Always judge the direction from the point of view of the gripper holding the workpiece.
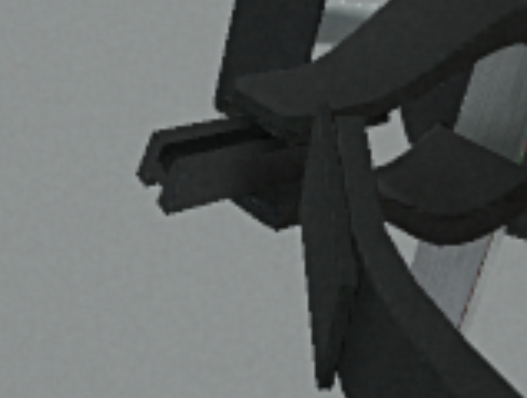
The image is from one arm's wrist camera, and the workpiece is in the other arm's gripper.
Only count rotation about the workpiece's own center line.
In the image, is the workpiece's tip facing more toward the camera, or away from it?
Toward
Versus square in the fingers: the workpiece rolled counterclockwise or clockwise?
Counterclockwise
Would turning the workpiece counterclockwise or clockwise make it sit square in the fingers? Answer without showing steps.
Clockwise
